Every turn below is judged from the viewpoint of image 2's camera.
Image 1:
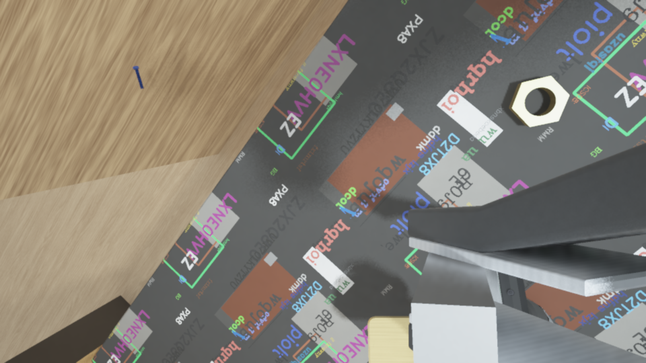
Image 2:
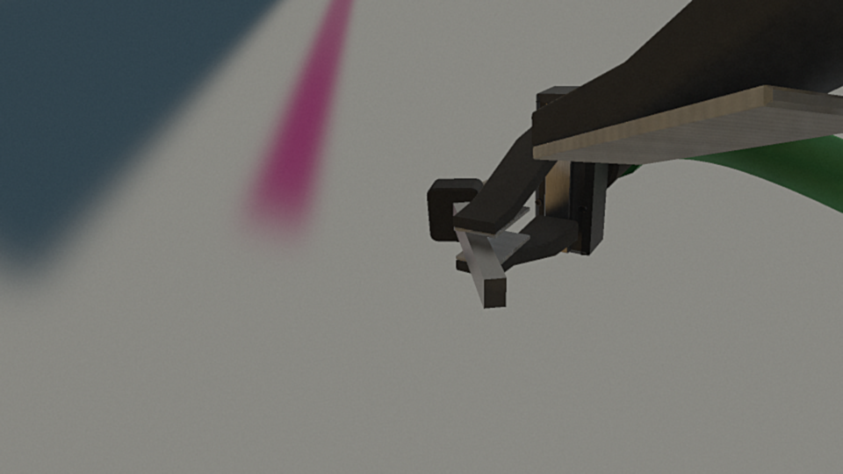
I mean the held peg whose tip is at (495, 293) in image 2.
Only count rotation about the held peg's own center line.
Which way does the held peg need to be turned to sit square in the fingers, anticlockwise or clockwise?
anticlockwise
